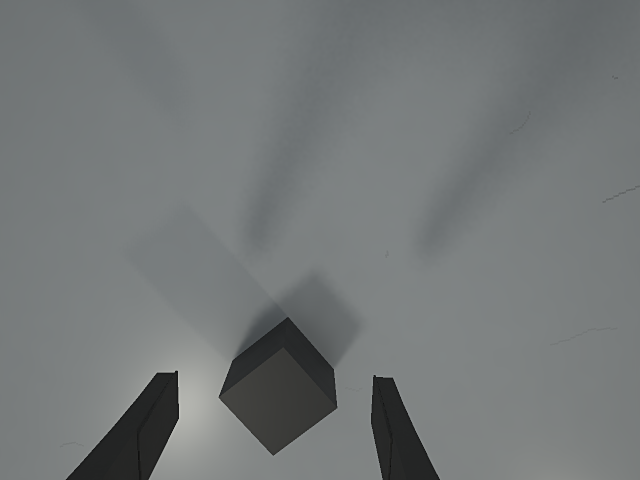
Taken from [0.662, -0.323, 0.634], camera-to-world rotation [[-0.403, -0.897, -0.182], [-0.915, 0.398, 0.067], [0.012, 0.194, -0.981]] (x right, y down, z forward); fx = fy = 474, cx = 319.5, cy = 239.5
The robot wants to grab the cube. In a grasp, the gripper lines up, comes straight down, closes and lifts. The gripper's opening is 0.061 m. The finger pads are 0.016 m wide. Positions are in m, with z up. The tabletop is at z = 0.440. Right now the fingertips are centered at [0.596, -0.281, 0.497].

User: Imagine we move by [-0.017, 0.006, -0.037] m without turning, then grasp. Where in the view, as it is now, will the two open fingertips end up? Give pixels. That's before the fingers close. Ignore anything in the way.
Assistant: [210, 389] and [363, 392]

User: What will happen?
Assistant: It's held firmly, and lifts cleanly.

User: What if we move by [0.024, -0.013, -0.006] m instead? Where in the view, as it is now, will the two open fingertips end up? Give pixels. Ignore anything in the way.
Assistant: [186, 305] and [378, 310]

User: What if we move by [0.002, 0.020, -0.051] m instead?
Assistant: [167, 345] and [311, 348]

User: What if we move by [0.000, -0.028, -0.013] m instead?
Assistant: [263, 343] and [442, 347]

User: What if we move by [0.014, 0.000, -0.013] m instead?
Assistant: [170, 341] and [352, 345]

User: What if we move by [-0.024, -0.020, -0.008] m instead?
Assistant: [270, 418] and [450, 422]

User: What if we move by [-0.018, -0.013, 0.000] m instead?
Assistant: [240, 426] and [430, 429]
